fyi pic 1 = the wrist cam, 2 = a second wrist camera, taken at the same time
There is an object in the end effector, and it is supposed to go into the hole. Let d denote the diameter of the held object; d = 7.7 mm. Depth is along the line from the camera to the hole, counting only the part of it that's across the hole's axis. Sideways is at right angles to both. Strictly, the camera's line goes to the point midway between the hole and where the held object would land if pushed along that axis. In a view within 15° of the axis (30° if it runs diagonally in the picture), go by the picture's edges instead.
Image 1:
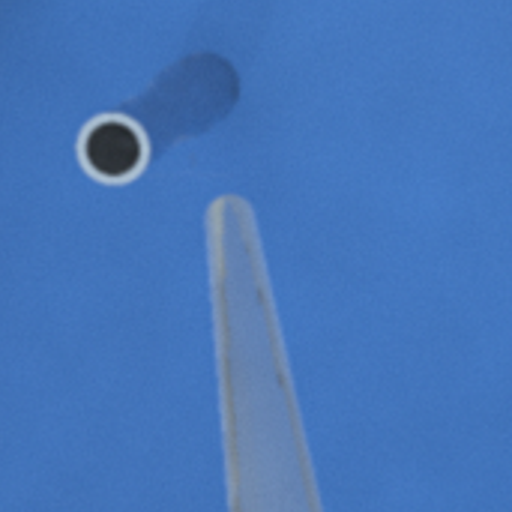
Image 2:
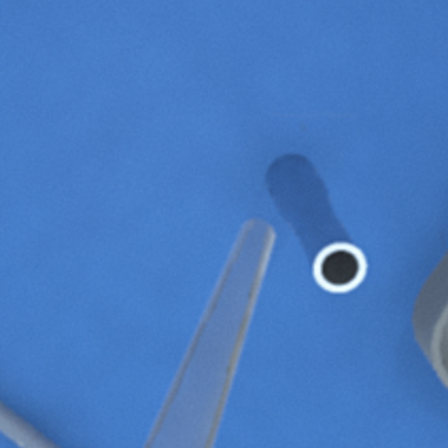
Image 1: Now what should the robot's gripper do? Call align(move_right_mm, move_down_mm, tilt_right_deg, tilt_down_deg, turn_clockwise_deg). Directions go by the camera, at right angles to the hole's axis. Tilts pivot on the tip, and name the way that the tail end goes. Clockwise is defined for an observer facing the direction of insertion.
align(-19.9, -10.0, -12, -2, 0)
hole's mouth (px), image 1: [113, 149]
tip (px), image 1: [230, 218]
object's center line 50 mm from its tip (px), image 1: [247, 329]
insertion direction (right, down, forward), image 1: [0.02, -0.13, 0.99]
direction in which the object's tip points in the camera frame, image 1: [-0.18, -0.16, 0.97]
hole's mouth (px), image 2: [339, 267]
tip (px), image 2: [256, 235]
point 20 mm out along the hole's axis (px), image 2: [358, 301]
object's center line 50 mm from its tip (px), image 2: [226, 319]
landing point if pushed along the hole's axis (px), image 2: [254, 226]
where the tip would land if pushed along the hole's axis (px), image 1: [236, 209]

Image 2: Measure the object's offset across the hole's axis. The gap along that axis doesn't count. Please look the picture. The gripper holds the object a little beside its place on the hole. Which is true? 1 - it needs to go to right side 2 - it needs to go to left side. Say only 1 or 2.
1

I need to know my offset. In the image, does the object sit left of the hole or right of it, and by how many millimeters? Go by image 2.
Left of it, 13.9 mm
